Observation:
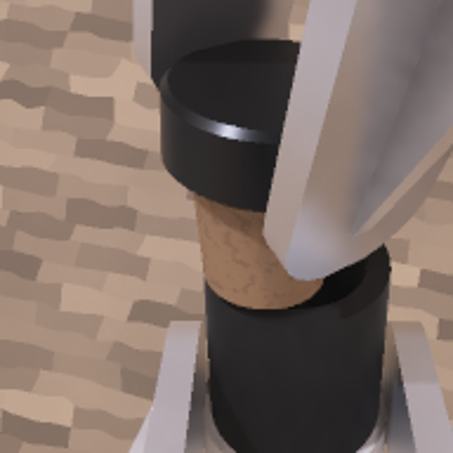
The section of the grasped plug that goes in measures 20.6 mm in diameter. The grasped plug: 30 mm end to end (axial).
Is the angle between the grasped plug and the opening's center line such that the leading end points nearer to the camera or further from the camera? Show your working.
Leading end at [264, 269]
20 mm back along its center line: [270, 148]
If it were straight, that would be at [263, 151]
The difference has a component of 3.5 px further from the camera
At about 4.1 px/mm, that's 3.5 / 4.1 = 0.9 mm
Its tail end leans asin(0.9 / 20) = 3° that way, so its leading end points nearer to the camera
Answer: nearer
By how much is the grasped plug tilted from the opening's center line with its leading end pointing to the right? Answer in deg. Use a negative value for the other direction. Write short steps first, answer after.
Leading end at [264, 269]
20 mm back along its center line: [270, 148]
If it were straight, that would be at [263, 151]
The difference has a component of 7.5 px to the right
At about 7.63 px/mm, that's 7.5 / 7.63 = 1.0 mm
Its tail end leans asin(1.0 / 20) = 3° that way, so its leading end points to the left
Answer: -3
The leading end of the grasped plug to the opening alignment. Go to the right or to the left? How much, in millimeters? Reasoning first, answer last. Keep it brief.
Leading end at [264, 269], opening at [296, 260]
Gap along the axis ≈ 2.0 mm
Pushed straight in, it lands at [264, 280]
Its miss has a component of 32.7 px to the left
Scale that way ≈ 6.86 px/mm
Offset = 32.7 / 6.86 = 4.8 mm
Answer: 4.8 mm right
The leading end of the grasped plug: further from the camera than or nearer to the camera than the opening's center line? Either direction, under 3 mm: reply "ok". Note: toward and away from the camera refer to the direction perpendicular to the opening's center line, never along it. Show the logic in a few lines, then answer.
Leading end at [264, 269], opening at [296, 260]
Gap along the axis ≈ 2.0 mm
Pushed straight in, it lands at [264, 280]
Its miss has a component of 20.8 px nearer to the camera
Scale that way ≈ 4.49 px/mm
Offset = 20.8 / 4.49 = 4.6 mm
Answer: nearer
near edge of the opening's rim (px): [297, 308]
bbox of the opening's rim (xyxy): [226, 217, 367, 308]
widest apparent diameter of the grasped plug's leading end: 120 px
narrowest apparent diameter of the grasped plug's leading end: 75 px
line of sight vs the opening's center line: 50°
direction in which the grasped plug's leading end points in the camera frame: [-0.05, 0.88, 0.48]
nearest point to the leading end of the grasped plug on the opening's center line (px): [297, 249]
